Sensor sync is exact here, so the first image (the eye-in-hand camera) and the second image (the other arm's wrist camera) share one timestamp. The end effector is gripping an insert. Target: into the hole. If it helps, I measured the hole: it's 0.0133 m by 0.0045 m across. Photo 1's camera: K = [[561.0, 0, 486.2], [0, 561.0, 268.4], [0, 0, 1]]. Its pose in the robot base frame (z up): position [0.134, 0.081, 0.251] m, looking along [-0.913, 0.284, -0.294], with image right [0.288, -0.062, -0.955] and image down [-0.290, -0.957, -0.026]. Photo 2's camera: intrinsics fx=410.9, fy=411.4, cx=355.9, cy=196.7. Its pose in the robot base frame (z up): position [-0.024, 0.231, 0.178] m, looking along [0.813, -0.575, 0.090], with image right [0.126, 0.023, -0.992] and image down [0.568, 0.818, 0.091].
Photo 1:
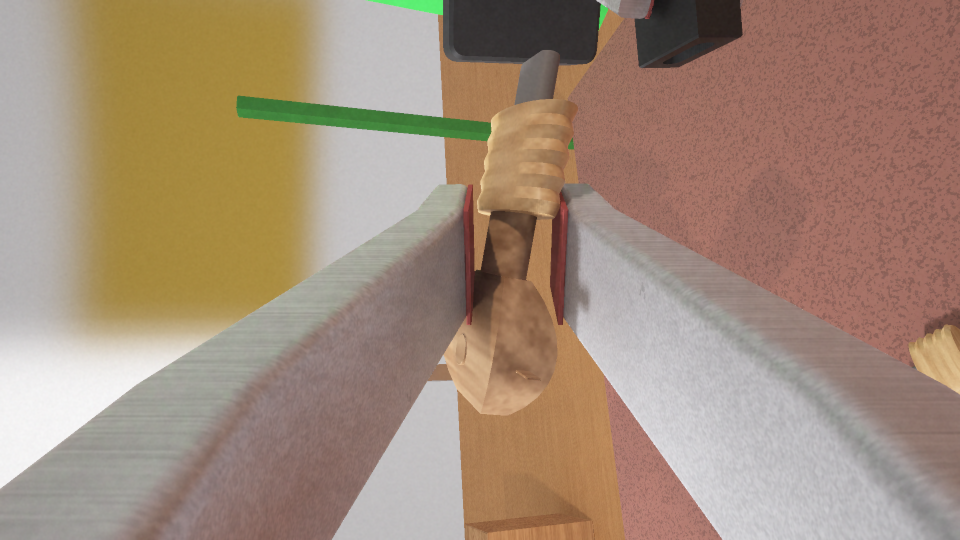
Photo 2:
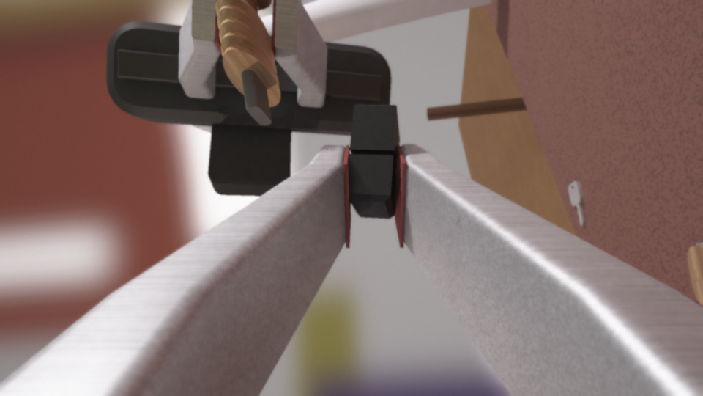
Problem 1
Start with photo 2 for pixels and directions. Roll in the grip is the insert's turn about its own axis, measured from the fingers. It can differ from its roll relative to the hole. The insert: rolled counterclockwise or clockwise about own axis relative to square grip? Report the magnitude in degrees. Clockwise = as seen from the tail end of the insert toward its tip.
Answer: 20 degrees clockwise

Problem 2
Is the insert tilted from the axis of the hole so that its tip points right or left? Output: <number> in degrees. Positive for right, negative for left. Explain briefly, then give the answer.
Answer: Tip at (259, 116)
30 mm back along its center line: (245, 24)
If it were straight, that would be at (275, 24)
The difference has a component of 29.4 px left
At about 3.49 px/mm, that's 29.4 / 3.49 = 8.4 mm
Its tail end leans asin(8.4 / 30) = 16° that way, so its tip points right
Answer: 16

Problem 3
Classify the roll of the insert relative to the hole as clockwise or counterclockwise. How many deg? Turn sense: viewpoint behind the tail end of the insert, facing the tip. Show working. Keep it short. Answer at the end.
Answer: Across its tip, its midline runs from (253, 118) to (265, 115)
Matched to the hole, that would run from (253, 118) to (265, 115)
So it's rolled about 0°
Answer: 0 degrees

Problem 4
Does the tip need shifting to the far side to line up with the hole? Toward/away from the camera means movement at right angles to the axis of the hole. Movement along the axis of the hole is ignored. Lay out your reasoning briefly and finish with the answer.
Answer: Photo 2: tip at (259, 116), hole at (378, 121)
Photo 1: tip at (540, 60), hole at (687, 53)
Let g be the gap along the axis, d the offset away from photo 2's camera, and s the offset to the right in photo 2
s ≈ -31.7 mm
In photo 2 it looks -0.9 mm out along the axis: 0.9 g - 0.43 d - 0.07 s = -0.9
In photo 1 it looks -25.6 mm across the axis (right is positive): 0.4 d + 0.92 s = -25.6
Solving: g = 0.8 mm, d = 8.9 mm
Answer: no
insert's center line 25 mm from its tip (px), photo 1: (517, 192)
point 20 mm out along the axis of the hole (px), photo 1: (696, 152)
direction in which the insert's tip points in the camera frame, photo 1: [0.17, -0.98, -0.03]
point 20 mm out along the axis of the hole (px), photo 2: (384, 55)
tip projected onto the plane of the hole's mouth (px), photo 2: (259, 119)
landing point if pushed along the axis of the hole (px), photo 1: (539, 55)
